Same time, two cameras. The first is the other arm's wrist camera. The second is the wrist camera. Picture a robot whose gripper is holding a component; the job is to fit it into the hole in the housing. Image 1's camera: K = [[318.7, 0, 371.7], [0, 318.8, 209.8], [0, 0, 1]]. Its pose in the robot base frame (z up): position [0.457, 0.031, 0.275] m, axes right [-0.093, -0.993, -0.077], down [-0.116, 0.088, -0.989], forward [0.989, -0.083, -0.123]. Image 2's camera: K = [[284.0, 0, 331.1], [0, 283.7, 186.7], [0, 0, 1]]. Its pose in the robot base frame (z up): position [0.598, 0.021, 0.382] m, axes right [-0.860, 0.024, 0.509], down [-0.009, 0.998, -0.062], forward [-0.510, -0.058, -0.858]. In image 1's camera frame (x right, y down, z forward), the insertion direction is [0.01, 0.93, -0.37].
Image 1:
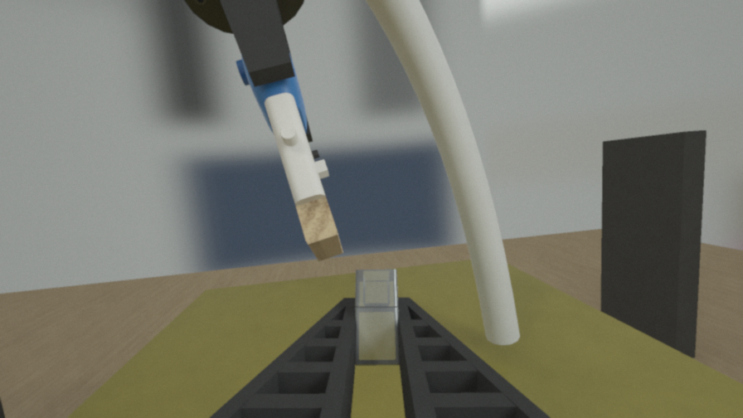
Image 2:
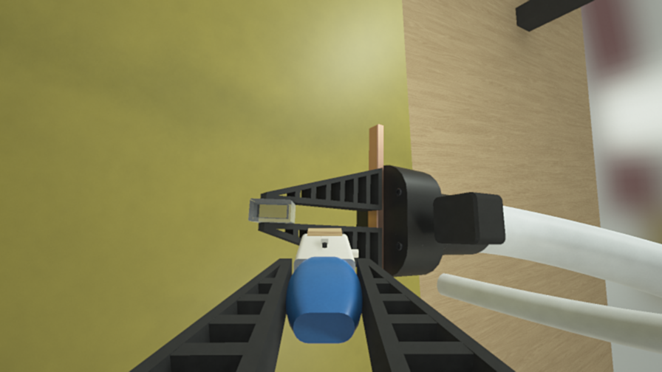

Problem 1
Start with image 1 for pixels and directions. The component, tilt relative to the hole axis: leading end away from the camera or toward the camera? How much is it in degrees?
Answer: 2 degrees toward
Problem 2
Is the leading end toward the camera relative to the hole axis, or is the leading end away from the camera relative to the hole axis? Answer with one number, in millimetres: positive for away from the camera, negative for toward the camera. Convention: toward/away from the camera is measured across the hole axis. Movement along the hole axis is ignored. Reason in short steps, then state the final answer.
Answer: Leading end at [327, 249], hole at [376, 276]
Gap along the axis ≈ 1.3 mm
Pushed straight in, it lands at [327, 254]
Its miss has a component of 20.5 px toward the camera
Scale that way ≈ 0.76 px/mm
Offset = 20.5 / 0.76 = 27.0 mm
Final answer: -27.0
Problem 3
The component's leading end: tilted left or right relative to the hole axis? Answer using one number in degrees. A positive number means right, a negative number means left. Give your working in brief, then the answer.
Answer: Leading end at [327, 249]
30 mm back along its center line: [294, 144]
If it were straight, that would be at [332, 137]
The difference has a component of 38.1 px left
At about 3.85 px/mm, that's 38.1 / 3.85 = 9.9 mm
Its rear end leans asin(9.9 / 30) = 19° that way, so its leading end points right
Final answer: 19
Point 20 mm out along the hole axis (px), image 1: [375, 215]
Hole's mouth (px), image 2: [270, 210]
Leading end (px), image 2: [324, 234]
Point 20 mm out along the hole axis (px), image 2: [261, 206]
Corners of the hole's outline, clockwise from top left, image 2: [253, 202], [287, 203], [286, 218], [252, 217]
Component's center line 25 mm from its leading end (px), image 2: [324, 255]
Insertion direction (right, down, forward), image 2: [-0.04, 0.16, 0.99]
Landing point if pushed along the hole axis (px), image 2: [324, 234]
